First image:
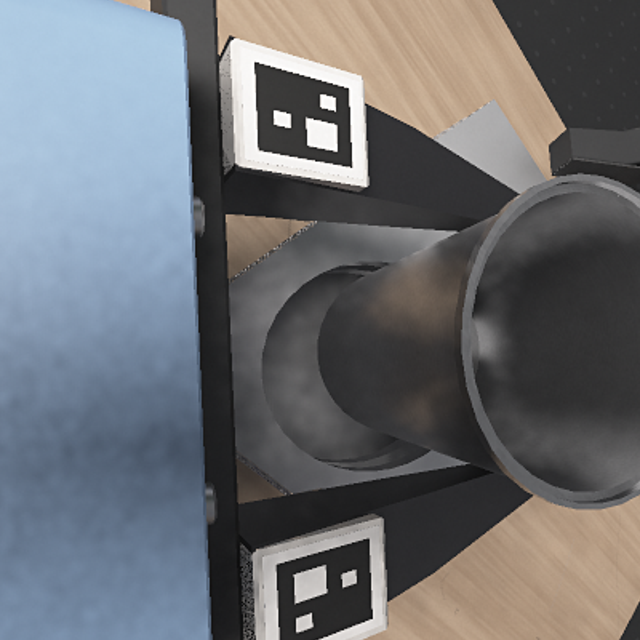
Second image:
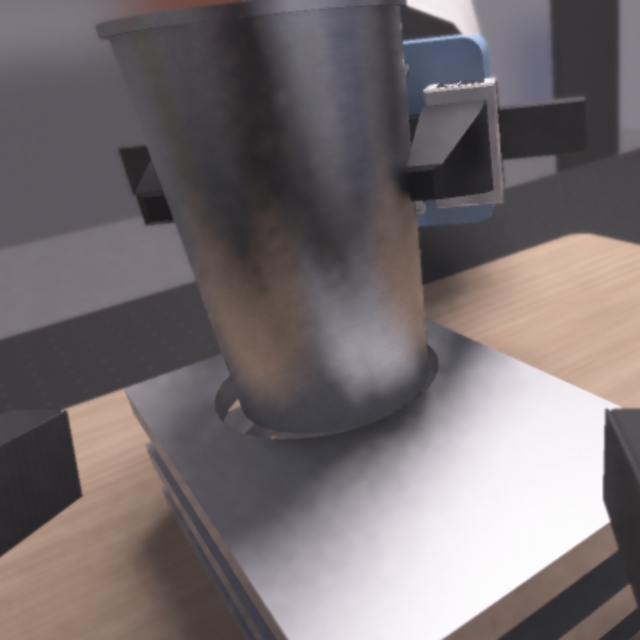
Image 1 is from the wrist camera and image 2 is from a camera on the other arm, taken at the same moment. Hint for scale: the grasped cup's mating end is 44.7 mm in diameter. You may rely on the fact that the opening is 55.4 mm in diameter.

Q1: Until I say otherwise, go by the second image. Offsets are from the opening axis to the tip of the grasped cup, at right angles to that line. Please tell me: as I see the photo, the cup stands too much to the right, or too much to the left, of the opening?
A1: Too much to the right

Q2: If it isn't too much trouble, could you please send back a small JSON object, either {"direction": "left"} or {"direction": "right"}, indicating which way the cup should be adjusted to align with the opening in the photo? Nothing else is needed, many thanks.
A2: {"direction": "left"}

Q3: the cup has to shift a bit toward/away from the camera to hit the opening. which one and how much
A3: away, 6.9 mm

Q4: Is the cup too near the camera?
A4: Yes
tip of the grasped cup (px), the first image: (407, 350)
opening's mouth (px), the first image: (383, 365)
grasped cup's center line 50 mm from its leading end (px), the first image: (512, 345)
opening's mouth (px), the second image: (328, 376)
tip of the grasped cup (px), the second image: (336, 381)
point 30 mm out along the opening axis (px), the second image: (303, 261)
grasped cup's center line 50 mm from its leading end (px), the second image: (291, 169)
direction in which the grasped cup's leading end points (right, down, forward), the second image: [0.11, 0.89, 0.44]
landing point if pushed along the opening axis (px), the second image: (337, 387)
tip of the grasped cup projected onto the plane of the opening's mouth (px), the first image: (405, 350)

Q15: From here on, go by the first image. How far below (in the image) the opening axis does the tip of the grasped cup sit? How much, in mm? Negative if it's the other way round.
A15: -3.9

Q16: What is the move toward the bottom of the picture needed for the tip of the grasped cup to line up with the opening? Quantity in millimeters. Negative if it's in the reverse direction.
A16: +3.9
